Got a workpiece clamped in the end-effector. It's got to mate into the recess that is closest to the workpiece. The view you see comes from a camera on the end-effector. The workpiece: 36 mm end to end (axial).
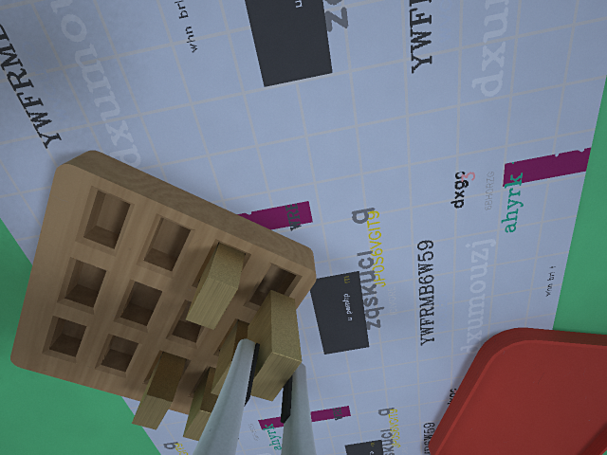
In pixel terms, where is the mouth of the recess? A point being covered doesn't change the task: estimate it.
(272, 291)

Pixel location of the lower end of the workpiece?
(271, 312)

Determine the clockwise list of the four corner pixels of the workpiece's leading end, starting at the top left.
(270, 289), (294, 298), (271, 334), (248, 326)

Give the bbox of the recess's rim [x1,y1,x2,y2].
[248, 266, 296, 313]

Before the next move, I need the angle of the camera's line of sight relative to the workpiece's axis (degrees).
41°

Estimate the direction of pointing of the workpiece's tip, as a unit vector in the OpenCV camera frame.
[-0.10, -0.45, 0.89]

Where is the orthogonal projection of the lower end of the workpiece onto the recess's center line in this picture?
(271, 299)

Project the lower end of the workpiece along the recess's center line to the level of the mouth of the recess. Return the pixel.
(271, 304)

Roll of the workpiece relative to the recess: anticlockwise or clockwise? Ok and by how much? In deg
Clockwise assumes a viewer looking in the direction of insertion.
0°

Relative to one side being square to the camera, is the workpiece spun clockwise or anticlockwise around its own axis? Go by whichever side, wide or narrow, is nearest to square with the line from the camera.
Clockwise

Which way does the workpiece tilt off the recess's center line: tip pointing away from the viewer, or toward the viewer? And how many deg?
Away, 1°

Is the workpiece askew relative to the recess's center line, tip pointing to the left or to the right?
Left

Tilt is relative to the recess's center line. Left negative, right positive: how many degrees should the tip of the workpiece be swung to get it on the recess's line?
3°

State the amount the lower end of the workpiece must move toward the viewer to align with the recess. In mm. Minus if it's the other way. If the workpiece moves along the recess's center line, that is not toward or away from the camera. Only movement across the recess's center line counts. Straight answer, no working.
7.7

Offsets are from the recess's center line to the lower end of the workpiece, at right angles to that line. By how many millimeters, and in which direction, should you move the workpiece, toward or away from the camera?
7.7 mm toward the camera
